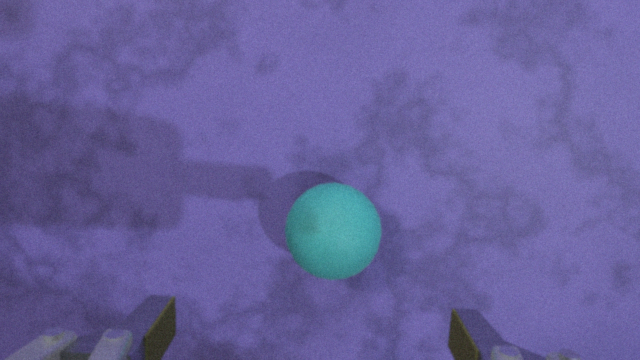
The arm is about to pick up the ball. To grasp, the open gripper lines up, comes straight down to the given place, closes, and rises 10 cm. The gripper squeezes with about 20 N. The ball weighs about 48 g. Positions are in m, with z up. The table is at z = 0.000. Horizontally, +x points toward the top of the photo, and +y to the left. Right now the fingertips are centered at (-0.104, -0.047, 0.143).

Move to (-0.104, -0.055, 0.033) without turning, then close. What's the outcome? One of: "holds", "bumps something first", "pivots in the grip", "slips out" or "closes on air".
holds

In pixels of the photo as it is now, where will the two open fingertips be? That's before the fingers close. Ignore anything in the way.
(252, 216) and (409, 223)

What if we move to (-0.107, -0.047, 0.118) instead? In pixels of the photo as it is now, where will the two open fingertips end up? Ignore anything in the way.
(197, 288) and (430, 298)

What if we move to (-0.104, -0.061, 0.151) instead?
(213, 328) and (503, 341)
